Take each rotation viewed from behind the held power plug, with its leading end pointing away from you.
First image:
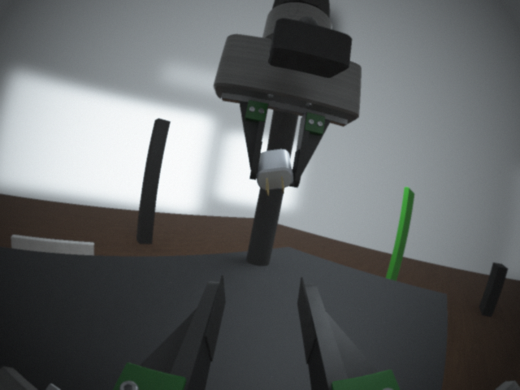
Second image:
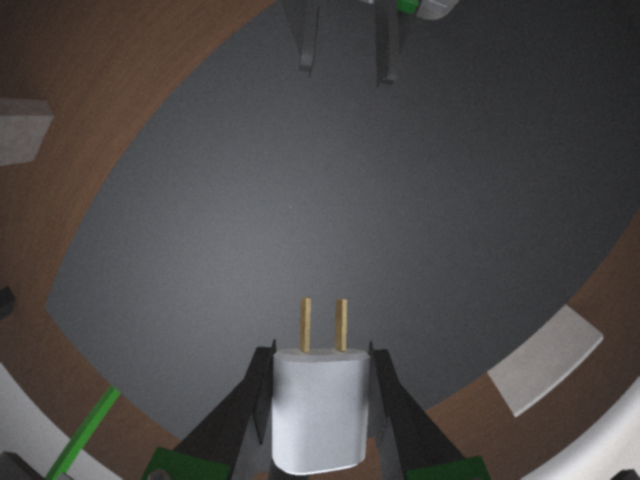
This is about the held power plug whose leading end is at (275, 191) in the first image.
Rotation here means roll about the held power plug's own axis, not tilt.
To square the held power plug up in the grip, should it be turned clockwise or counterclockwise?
counterclockwise
